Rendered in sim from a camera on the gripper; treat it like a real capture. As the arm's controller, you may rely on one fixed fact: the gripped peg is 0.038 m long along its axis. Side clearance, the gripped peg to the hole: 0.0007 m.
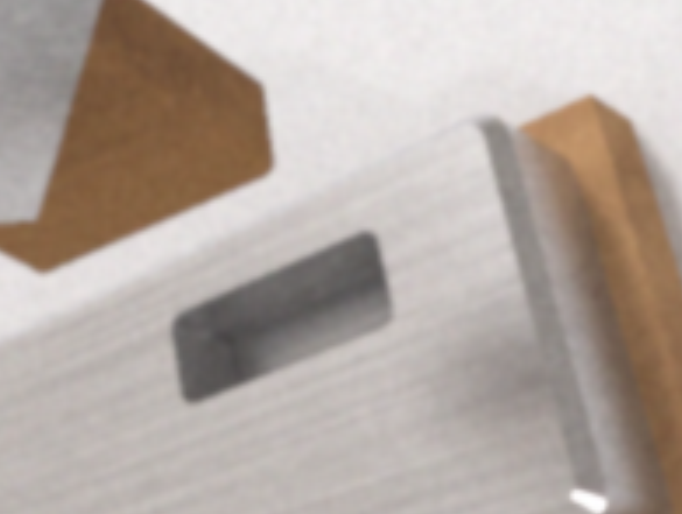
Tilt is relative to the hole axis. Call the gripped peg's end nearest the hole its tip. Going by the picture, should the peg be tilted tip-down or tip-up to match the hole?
tip-up
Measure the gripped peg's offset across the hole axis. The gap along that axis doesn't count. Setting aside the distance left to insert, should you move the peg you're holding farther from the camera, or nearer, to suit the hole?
Farther
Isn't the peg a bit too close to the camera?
Yes
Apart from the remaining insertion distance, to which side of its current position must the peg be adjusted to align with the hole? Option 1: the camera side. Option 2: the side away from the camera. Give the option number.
2
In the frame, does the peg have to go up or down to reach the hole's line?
It has to go down in the frame.
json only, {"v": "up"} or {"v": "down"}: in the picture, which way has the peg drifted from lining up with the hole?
{"v": "up"}
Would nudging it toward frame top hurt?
Yes
